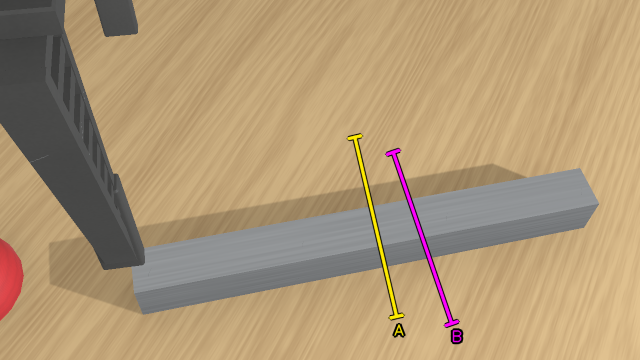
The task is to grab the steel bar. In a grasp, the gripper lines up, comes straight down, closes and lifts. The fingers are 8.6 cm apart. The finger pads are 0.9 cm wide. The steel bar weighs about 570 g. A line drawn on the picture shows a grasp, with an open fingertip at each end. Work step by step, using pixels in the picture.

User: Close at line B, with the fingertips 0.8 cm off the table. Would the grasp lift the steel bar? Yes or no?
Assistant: Open fingertips: (393, 152) and (451, 323)
Way in: clear.
The fingers overlap it by 1.1 cm from their tips.
Width at the pads: 1.8 cm
Once gripped, the pads press on it head-on.
Weight: about 570 g
Center of mass: (370, 238), 2.2 cm horizontally from the middle of where it's gripped
The pads can hold that.
Answer: Yes
